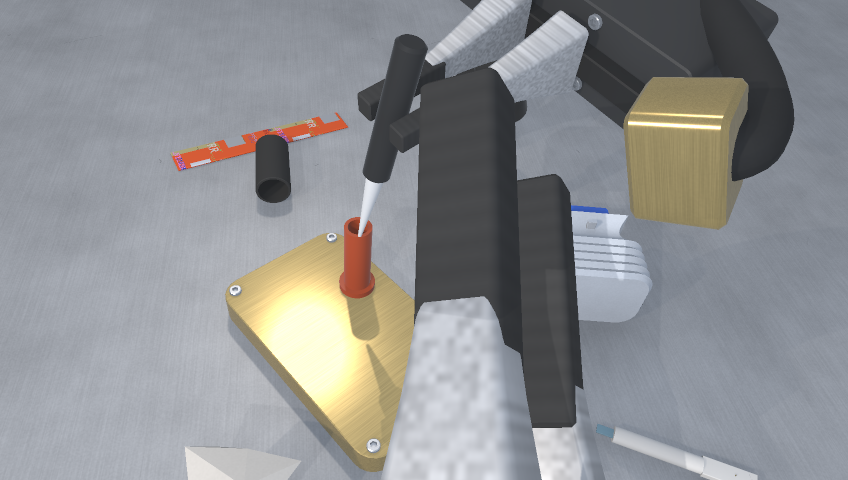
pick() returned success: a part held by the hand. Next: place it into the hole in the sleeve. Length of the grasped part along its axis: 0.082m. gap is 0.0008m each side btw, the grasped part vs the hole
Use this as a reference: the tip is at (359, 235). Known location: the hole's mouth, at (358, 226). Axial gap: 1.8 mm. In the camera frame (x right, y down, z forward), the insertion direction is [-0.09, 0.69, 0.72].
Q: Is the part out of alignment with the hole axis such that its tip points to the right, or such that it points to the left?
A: left
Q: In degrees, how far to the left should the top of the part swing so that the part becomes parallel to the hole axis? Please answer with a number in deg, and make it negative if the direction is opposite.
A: +9
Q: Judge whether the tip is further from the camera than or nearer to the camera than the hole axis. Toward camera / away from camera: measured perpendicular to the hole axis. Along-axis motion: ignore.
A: nearer
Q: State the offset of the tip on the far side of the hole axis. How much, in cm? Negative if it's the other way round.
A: -0.64
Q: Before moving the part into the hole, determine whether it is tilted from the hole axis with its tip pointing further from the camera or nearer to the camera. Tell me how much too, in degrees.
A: further, 2°
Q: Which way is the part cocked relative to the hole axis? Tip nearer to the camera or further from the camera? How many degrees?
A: further, 2°
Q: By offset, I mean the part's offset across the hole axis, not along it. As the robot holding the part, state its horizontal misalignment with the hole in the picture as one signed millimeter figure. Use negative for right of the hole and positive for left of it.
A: -0.6 mm
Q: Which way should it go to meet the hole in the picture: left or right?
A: Left
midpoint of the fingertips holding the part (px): (379, 123)
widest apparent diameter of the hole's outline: 21 px
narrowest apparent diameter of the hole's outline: 15 px
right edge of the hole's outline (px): (368, 227)
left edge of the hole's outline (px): (347, 226)
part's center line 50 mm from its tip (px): (388, 130)
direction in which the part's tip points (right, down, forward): [-0.25, 0.66, 0.71]
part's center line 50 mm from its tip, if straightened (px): (362, 125)
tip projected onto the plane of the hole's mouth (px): (359, 239)
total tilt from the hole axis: 9°
